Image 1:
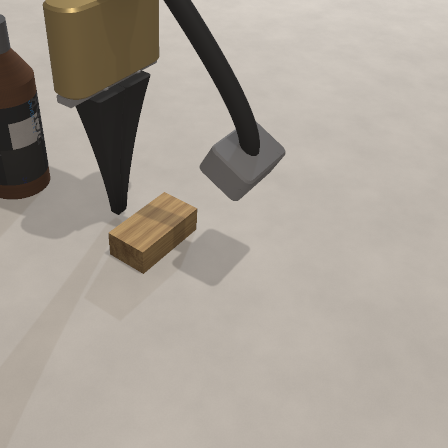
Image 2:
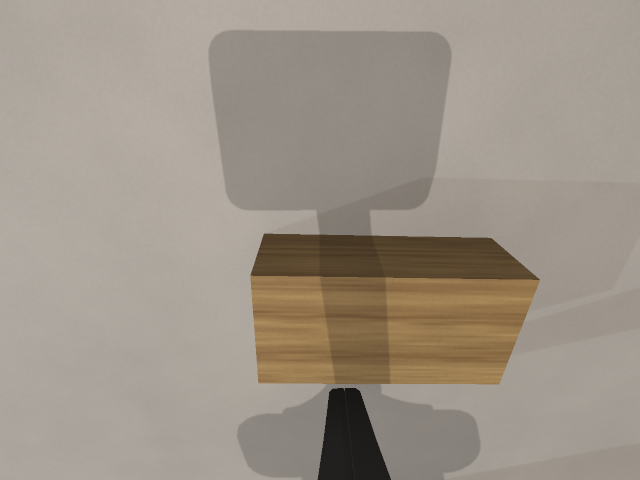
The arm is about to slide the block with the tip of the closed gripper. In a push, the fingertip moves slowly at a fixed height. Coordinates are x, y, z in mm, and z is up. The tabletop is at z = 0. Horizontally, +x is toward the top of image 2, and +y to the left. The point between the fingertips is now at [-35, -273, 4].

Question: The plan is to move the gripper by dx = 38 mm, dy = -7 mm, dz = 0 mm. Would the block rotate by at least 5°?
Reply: No.

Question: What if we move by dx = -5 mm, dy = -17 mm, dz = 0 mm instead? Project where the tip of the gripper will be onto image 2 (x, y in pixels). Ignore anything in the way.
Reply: [388, 401]
